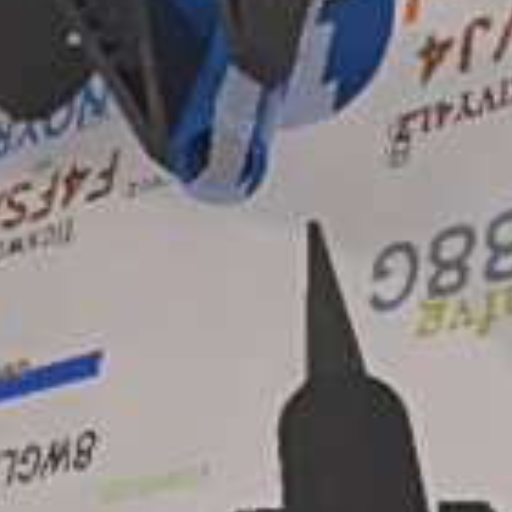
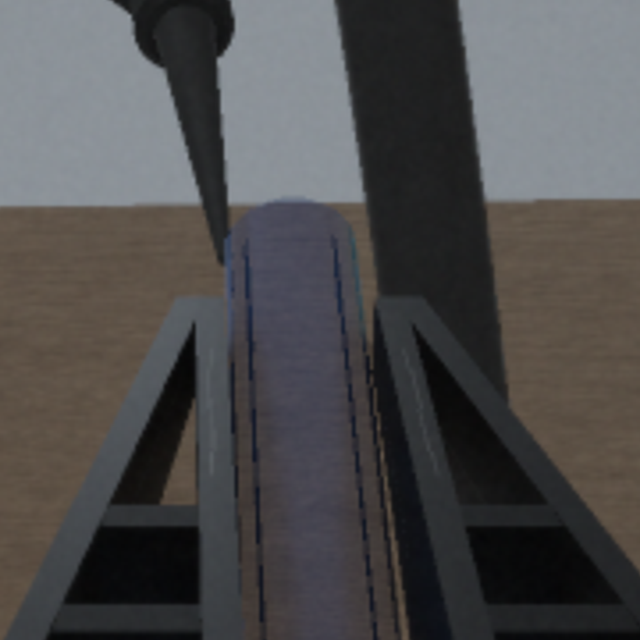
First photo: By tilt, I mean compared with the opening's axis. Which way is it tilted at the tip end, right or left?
left
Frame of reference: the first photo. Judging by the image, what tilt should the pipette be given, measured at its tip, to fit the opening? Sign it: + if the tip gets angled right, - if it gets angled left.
7°
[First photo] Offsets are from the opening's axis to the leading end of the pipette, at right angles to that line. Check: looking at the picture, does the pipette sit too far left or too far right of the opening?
Too far right
